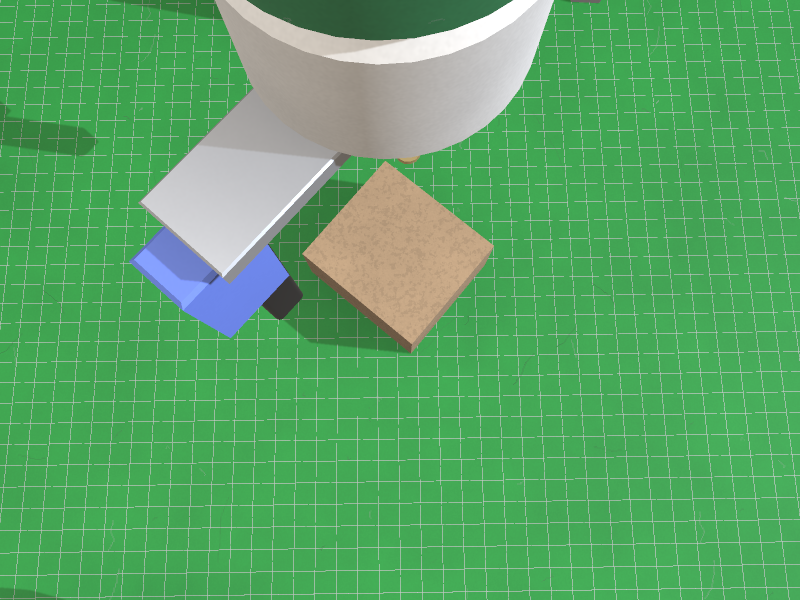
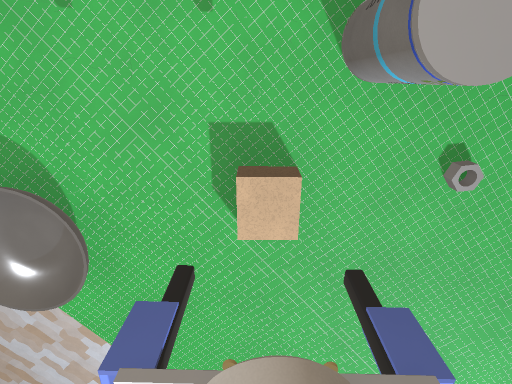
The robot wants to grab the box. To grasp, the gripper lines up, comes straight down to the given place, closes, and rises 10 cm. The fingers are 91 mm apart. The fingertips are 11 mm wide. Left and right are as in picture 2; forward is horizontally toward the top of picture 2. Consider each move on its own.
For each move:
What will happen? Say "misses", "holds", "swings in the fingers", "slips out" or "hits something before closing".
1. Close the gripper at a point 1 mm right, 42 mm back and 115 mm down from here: misses
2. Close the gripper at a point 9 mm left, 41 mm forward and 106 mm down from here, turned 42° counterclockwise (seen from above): slips out
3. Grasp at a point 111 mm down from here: holds
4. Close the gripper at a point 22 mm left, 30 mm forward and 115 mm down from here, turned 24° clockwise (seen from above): hits something before closing
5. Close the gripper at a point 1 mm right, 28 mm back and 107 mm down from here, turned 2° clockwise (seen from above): holds
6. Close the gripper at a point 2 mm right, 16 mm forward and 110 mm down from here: holds
